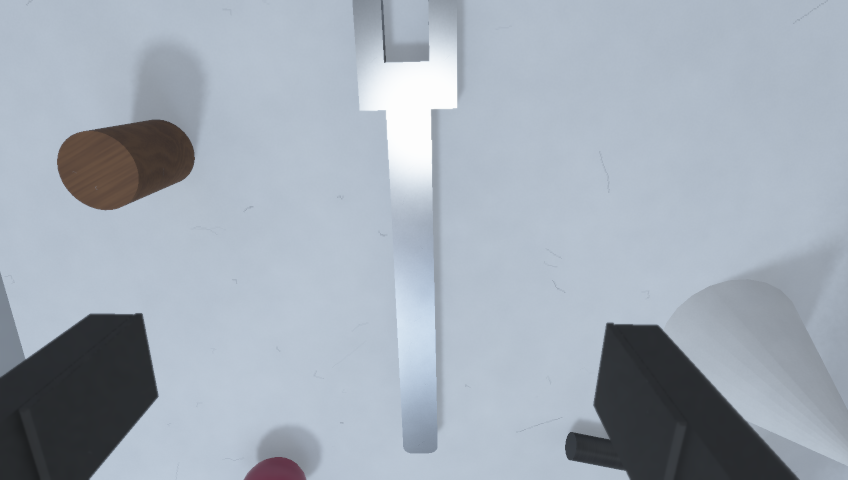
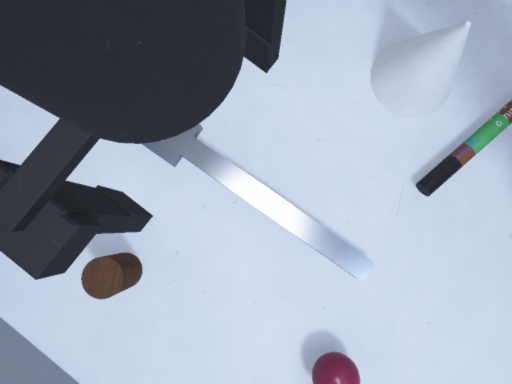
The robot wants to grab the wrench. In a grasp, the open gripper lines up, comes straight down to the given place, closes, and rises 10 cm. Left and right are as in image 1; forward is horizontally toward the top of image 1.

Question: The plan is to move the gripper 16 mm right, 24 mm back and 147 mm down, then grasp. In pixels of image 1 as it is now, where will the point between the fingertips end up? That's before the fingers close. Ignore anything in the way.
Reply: (438, 240)

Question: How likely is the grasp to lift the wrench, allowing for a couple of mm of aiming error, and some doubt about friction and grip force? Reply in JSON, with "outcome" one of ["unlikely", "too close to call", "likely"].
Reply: {"outcome": "too close to call"}

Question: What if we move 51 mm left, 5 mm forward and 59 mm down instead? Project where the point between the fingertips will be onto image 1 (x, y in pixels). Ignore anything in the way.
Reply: (236, 242)

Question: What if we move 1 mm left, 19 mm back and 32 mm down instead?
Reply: (387, 354)

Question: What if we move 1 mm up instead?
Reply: (374, 363)

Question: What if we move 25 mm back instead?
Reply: (378, 456)
